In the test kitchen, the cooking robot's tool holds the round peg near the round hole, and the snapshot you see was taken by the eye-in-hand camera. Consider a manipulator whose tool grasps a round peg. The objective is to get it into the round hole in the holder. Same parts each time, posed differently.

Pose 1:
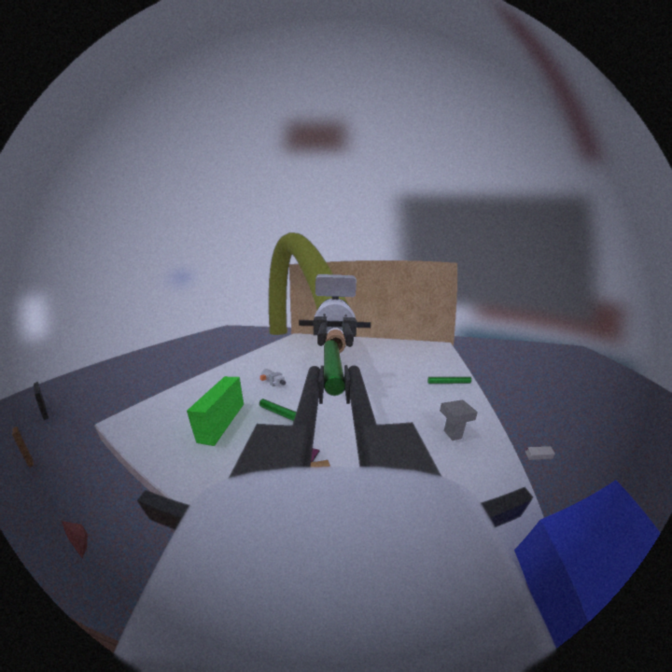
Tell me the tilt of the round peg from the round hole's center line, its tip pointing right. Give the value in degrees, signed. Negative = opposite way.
-2
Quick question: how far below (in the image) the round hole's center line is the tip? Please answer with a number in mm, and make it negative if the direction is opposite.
1
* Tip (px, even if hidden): [330, 346]
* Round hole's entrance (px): [335, 344]
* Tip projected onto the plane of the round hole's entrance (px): [330, 345]
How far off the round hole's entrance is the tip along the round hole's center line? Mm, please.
Hard to tell from nearly end-on: about 0 to 24 mm. A look from the side would settle it.

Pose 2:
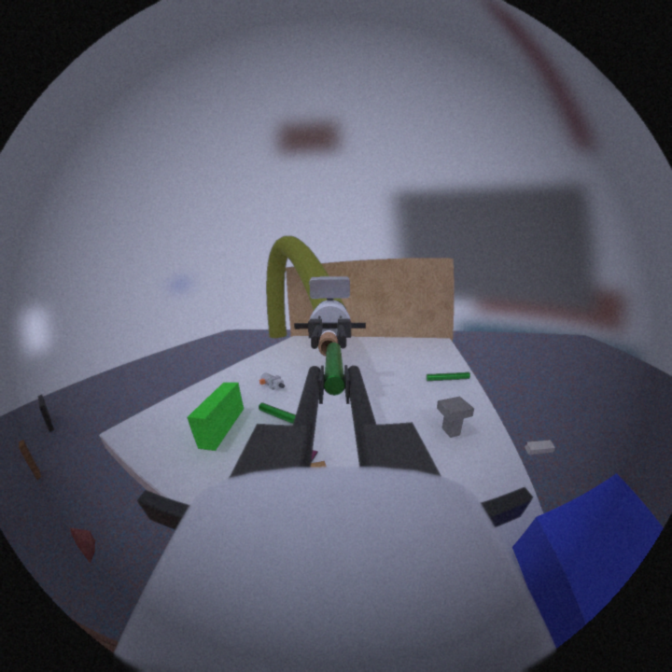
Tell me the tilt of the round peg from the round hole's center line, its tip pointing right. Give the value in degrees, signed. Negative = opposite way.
0
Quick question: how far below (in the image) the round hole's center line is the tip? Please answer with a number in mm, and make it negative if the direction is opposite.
0
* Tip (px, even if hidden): [333, 349]
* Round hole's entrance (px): [328, 347]
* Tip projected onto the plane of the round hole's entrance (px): [333, 347]
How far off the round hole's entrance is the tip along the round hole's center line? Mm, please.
Hard to tell from nearly end-on: about 1 to 26 mm. A look from the side would settle it.

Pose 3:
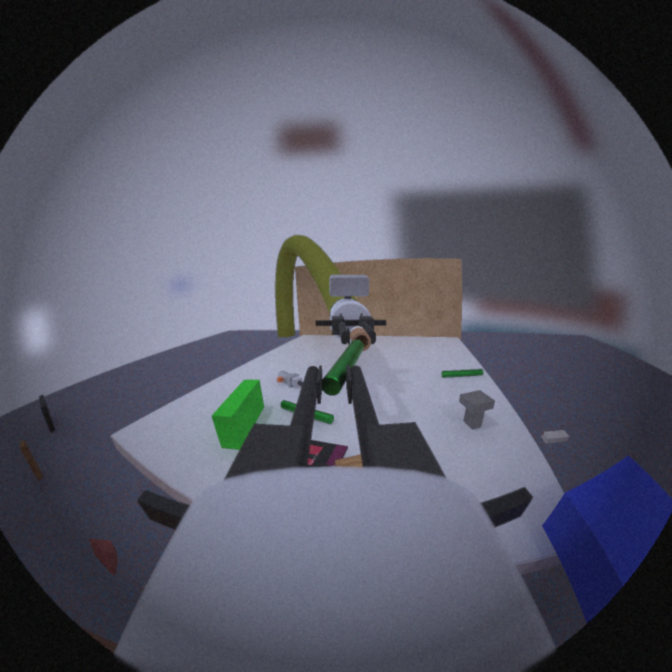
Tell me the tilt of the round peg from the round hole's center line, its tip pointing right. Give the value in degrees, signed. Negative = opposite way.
16
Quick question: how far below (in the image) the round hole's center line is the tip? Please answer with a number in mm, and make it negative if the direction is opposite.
1
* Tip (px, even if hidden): [357, 346]
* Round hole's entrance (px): [361, 342]
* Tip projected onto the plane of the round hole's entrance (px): [355, 343]
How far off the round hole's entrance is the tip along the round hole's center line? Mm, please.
Hard to tell from nearly end-on: about 9 to 34 mm. A look from the side would settle it.

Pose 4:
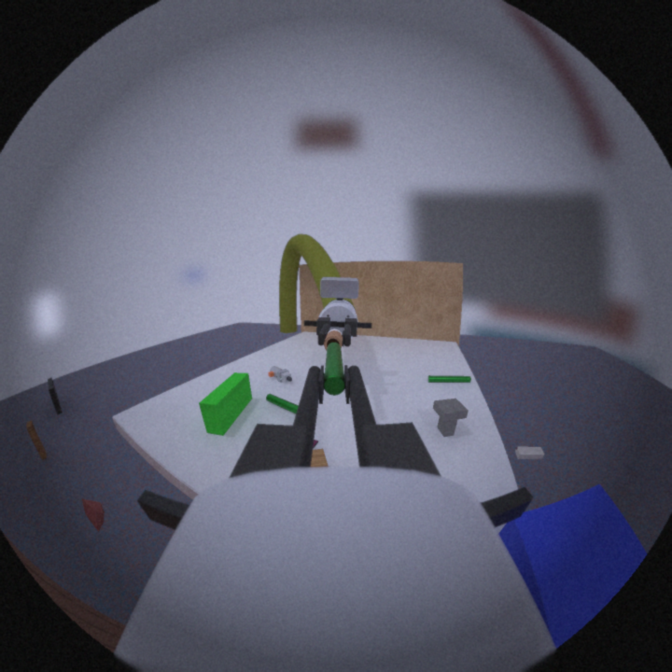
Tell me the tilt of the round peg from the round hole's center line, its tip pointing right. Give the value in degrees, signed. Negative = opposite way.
-3
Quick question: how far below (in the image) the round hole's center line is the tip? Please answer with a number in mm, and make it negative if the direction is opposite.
-3
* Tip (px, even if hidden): [334, 349]
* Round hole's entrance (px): [332, 344]
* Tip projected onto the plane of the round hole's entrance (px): [335, 342]
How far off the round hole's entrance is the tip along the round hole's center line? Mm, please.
Hard to tell from nearly end-on: about 22 to 49 mm. A look from the side would settle it.

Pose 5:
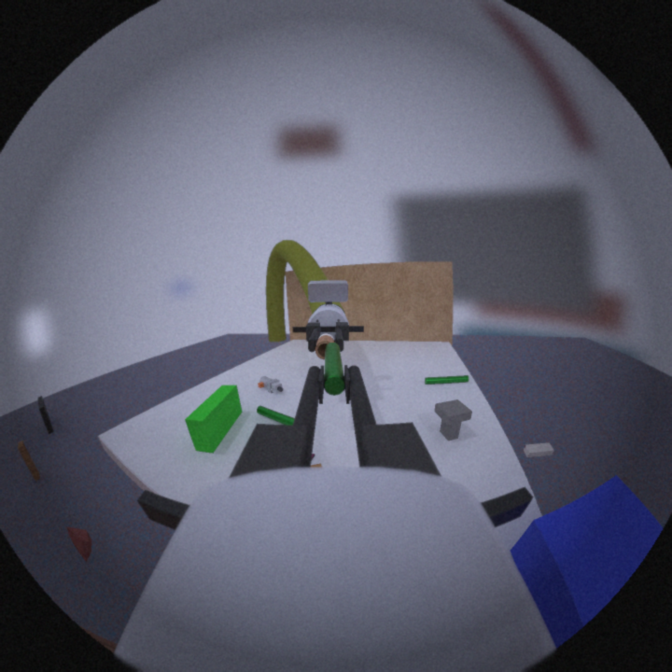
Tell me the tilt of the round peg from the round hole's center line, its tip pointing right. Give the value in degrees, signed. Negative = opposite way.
-1
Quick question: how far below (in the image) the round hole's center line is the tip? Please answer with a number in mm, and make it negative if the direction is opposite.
-3
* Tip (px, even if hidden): [332, 349]
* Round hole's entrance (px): [324, 350]
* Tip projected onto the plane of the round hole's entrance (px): [332, 347]
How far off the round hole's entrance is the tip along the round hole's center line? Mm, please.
Hard to tell from nearly end-on: about 2 to 26 mm. A look from the side would settle it.

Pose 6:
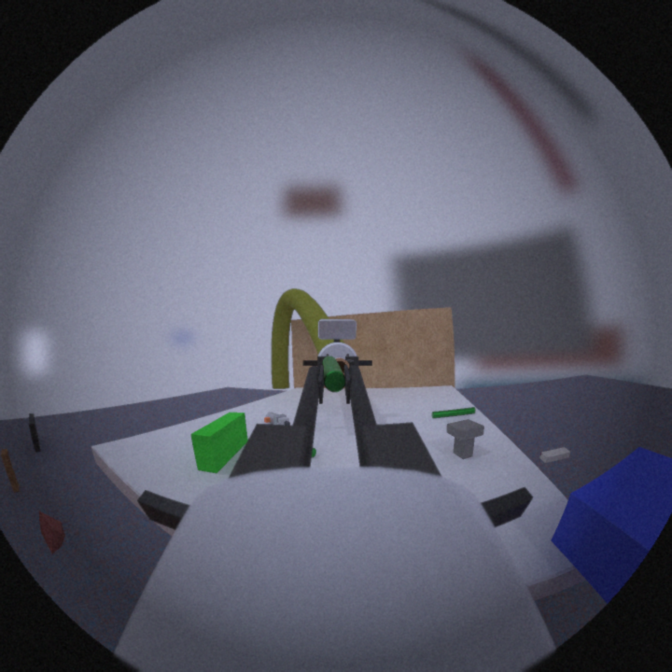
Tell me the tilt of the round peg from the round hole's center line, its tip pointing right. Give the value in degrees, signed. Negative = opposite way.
-3
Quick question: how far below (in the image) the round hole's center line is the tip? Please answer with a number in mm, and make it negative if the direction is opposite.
-6
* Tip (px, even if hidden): [329, 362]
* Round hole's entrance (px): [340, 367]
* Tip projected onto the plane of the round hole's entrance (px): [329, 362]
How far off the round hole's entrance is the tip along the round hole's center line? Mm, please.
Hard to tell from nearly end-on: about 9 to 35 mm. A look from the side would settle it.

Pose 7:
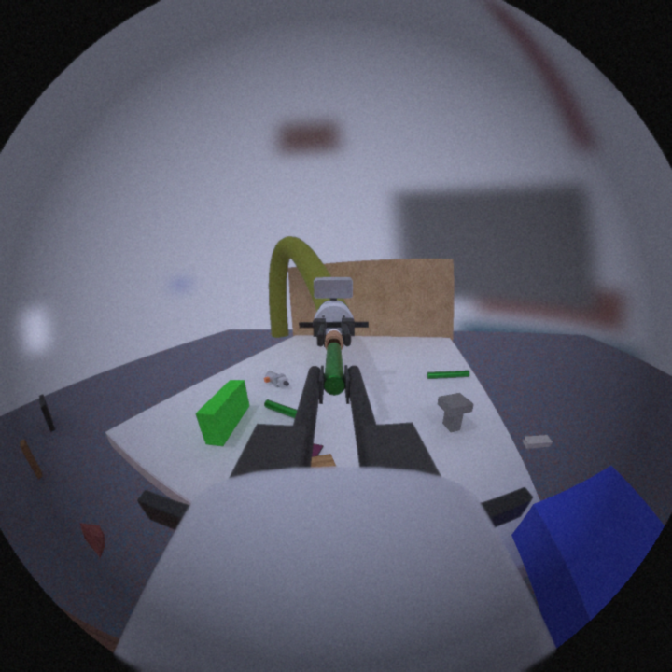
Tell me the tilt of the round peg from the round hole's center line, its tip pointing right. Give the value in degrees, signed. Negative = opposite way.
0
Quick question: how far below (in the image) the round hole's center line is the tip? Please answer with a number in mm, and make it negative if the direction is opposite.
0
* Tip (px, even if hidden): [334, 349]
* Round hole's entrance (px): [333, 345]
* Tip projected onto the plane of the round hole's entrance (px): [333, 345]
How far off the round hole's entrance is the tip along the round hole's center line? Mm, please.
Hard to tell from nearly end-on: about 13 to 39 mm. A look from the side would settle it.

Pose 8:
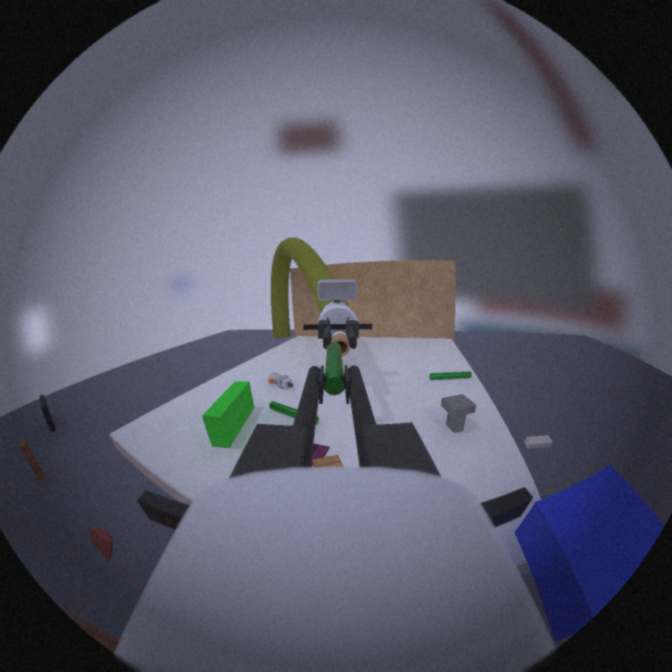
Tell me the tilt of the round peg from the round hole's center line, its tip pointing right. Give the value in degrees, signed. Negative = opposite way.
0
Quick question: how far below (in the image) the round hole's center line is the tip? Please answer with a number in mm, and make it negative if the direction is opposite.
-4
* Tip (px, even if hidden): [334, 349]
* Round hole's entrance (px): [340, 347]
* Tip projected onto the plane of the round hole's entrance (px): [333, 344]
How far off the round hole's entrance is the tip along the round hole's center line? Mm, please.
Hard to tell from nearly end-on: about 15 to 42 mm. A look from the side would settle it.
